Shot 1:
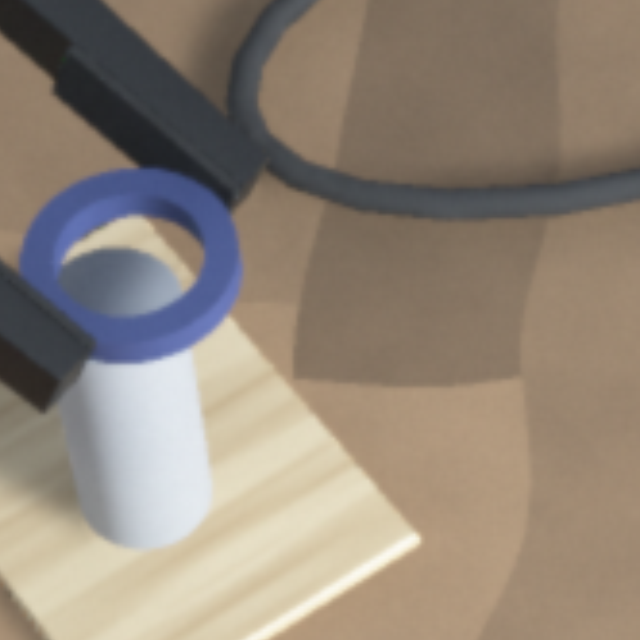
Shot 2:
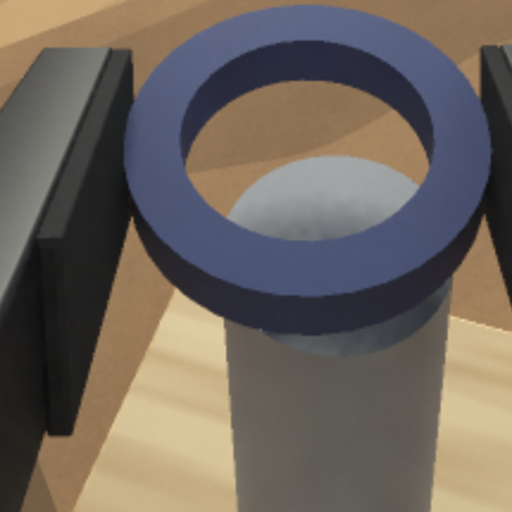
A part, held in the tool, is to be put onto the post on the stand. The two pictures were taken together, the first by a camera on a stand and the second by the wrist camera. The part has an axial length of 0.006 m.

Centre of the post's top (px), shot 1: (111, 305)
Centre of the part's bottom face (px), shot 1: (133, 276)
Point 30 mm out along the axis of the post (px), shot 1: (89, 186)
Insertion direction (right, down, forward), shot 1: [0.03, 0.51, 0.86]
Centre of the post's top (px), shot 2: (336, 247)
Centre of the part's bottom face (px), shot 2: (307, 172)
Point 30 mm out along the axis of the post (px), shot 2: (339, 6)
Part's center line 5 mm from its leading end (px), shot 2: (306, 136)
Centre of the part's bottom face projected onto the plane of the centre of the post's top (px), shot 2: (307, 220)
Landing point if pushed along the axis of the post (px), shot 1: (138, 302)
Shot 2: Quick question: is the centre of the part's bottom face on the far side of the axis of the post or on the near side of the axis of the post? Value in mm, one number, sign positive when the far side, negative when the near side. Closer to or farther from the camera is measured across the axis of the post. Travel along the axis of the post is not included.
3.0
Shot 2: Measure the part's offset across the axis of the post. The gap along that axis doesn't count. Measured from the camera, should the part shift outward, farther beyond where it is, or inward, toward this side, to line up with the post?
Inward
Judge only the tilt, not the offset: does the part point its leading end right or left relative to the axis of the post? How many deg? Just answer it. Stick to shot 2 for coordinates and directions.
0°
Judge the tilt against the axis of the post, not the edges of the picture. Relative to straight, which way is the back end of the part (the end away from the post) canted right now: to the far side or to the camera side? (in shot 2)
Camera side
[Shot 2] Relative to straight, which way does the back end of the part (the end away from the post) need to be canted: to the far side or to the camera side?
Far side
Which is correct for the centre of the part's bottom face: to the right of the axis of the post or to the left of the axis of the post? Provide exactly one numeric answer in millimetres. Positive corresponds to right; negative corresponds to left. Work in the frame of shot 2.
-2.8
